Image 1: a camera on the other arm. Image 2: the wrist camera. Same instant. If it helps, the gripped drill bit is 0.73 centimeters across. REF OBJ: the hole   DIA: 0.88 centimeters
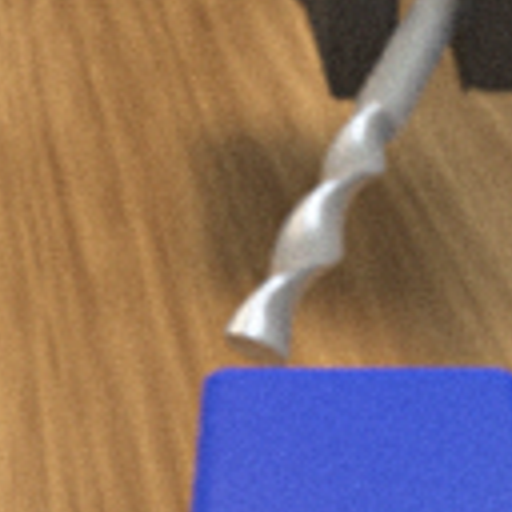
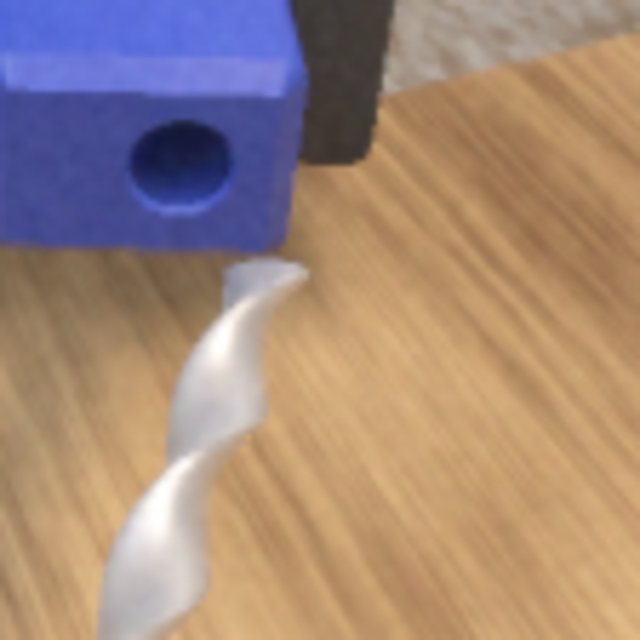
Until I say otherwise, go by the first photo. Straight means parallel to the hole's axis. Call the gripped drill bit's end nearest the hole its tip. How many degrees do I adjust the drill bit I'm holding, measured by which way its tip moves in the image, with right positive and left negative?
18°
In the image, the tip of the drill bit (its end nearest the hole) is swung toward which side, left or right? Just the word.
left
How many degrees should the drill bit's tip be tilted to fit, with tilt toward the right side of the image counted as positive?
18°
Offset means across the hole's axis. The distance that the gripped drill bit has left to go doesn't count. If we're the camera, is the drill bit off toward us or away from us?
away from us
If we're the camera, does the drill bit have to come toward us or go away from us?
toward us
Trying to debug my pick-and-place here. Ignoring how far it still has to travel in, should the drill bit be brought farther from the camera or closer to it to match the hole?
Closer
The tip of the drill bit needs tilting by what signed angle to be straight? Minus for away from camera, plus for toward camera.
-3°
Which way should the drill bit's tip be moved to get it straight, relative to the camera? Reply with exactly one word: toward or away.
away
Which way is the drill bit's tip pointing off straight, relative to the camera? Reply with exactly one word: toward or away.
toward
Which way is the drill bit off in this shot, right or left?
It's off to the left.
